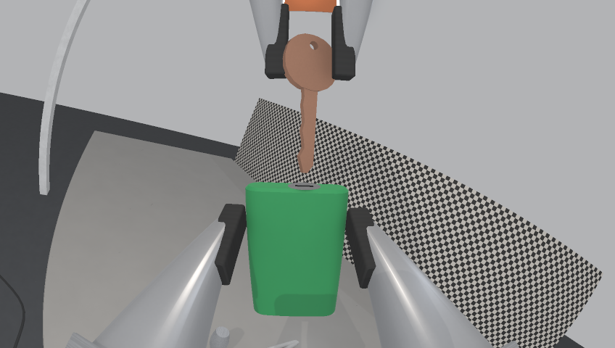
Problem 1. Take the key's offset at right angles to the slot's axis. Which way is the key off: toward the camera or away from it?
Away from the camera, 4 mm.

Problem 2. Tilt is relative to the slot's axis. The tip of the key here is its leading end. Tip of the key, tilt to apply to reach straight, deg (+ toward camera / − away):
-3°
